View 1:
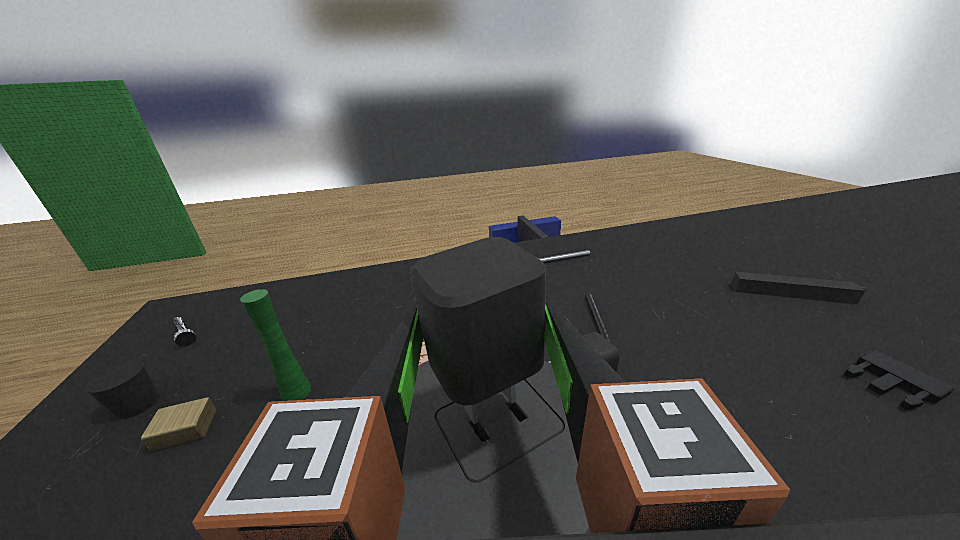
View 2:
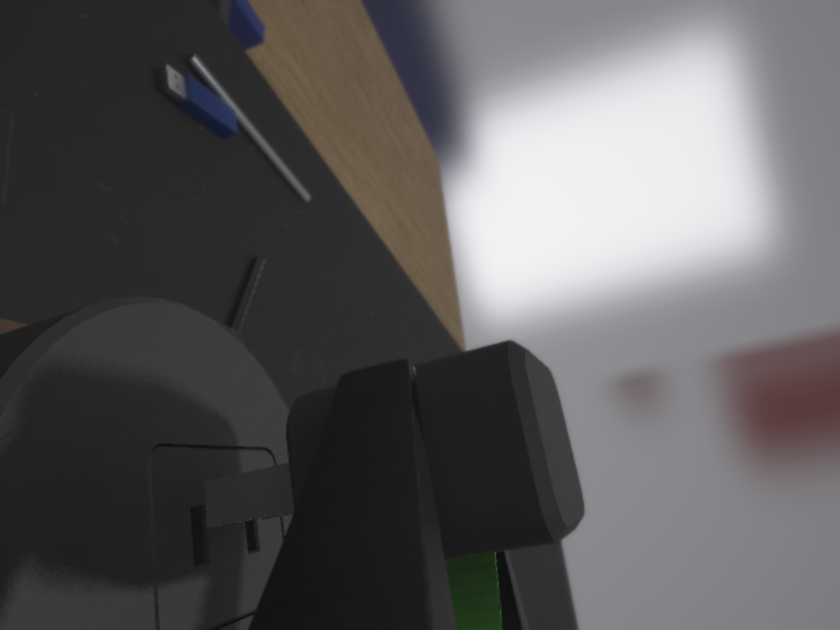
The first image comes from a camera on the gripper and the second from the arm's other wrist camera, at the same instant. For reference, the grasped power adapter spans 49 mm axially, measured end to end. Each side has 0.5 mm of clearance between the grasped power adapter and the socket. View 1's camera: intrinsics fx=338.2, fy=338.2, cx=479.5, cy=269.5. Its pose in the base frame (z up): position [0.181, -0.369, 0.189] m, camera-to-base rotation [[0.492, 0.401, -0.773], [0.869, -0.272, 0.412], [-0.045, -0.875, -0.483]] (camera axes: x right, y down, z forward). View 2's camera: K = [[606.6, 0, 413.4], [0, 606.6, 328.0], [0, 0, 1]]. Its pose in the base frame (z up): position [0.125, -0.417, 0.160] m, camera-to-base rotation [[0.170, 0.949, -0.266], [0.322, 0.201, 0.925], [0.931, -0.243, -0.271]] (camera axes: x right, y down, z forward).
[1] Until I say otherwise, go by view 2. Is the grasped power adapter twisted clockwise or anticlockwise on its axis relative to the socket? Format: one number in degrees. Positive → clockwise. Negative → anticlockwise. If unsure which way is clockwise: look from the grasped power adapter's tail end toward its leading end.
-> 1

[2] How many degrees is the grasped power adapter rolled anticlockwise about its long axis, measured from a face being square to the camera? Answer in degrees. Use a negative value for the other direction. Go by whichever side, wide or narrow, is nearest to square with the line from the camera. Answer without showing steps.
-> -4

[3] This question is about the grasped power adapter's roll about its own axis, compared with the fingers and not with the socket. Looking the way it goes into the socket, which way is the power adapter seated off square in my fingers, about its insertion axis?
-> Counterclockwise

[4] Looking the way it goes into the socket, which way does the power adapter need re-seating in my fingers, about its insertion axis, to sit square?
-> Clockwise

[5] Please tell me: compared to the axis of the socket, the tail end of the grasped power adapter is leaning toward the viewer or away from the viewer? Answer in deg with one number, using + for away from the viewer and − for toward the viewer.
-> -2

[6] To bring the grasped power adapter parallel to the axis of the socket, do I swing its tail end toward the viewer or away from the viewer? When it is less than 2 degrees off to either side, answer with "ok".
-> away

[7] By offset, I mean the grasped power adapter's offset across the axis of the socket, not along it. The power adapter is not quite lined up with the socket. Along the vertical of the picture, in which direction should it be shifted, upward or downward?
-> Downward

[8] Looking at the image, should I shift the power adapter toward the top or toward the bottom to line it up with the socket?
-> Shift it toward the bottom of the image.
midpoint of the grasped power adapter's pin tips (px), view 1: (490, 405)
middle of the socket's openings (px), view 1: (498, 419)
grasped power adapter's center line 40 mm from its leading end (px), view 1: (478, 295)
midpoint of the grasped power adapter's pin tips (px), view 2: (235, 501)
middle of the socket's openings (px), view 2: (227, 530)
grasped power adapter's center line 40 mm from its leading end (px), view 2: (489, 450)
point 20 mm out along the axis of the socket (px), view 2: (347, 509)
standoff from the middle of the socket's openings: 2 mm
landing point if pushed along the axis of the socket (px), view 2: (224, 503)
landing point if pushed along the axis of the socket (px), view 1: (490, 410)

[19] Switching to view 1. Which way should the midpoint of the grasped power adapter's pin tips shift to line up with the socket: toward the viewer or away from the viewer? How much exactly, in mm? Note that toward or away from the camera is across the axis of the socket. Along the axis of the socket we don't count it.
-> toward, 3 mm

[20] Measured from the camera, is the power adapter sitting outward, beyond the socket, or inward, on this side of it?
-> Outward
